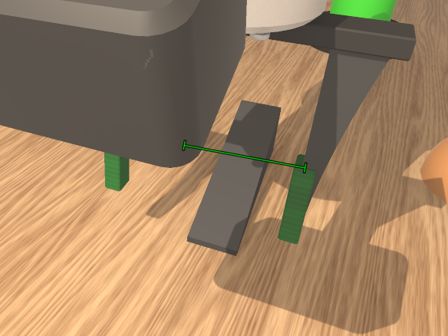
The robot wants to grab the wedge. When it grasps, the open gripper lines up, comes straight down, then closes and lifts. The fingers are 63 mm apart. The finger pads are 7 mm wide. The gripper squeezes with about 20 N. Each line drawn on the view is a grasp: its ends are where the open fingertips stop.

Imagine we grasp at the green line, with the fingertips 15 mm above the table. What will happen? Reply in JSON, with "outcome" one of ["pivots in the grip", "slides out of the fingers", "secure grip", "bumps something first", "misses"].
{"outcome": "secure grip"}
